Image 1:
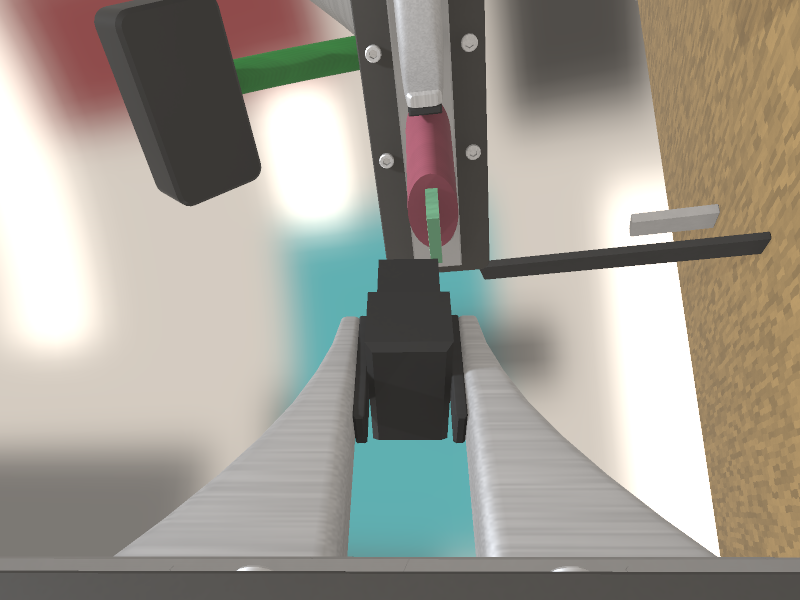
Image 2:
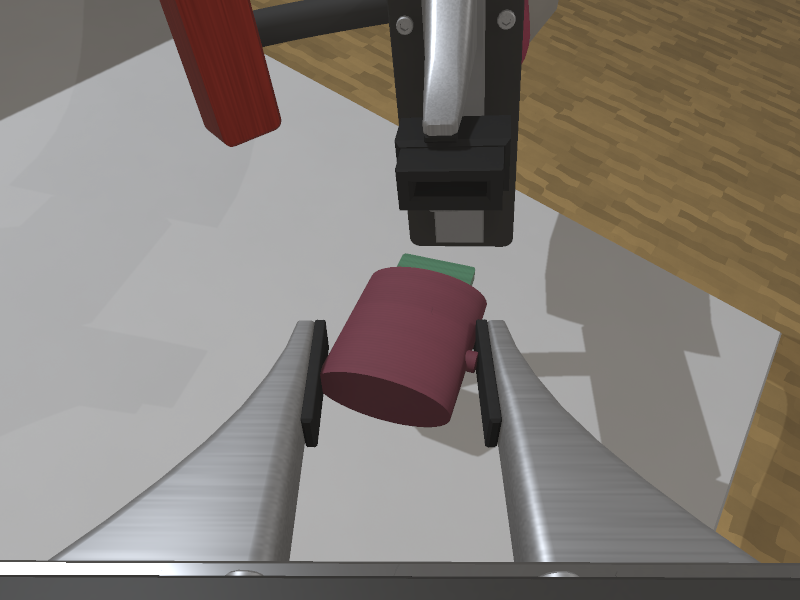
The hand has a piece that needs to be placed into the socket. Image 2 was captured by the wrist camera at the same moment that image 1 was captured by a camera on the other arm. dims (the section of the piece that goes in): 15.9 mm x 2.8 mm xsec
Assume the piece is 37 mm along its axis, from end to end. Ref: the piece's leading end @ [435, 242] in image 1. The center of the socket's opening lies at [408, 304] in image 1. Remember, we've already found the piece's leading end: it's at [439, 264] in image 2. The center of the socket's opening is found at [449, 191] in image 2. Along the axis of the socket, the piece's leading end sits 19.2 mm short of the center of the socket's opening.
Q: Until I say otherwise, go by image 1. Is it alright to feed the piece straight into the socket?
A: Not yet. Tilt the piece's back end 10° away from the camera, pivoting on its tip. Turn it 5° counterclockwise, as seen from its back end. Move the piece 6.1 mm left and 0.7 mm away from the camera. Then push it straight in.
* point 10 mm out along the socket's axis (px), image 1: [408, 271]
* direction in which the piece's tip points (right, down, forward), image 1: [0.00, 0.81, -0.58]
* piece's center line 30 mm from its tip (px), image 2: [394, 368]
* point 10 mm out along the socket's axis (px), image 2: [445, 216]
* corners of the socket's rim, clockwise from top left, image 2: [411, 184], [486, 183], [486, 198], [413, 198]
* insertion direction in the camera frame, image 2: [0.14, -0.69, 0.71]
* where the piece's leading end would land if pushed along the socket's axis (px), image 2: [446, 213]
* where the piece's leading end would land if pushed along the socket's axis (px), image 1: [438, 300]
